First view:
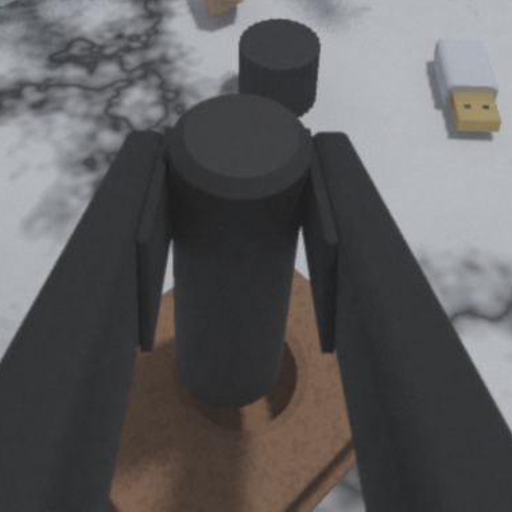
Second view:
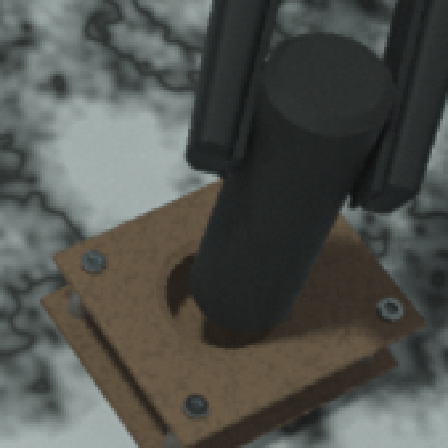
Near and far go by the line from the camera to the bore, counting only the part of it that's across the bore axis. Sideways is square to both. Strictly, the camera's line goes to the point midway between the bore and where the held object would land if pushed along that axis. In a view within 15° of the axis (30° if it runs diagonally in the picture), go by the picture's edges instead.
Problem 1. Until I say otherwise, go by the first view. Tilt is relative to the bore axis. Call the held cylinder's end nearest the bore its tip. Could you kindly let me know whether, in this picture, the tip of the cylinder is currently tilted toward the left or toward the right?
The tip is tilted toward the left.

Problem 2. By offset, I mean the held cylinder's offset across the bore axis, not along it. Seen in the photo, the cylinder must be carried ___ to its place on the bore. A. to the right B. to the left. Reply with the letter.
A
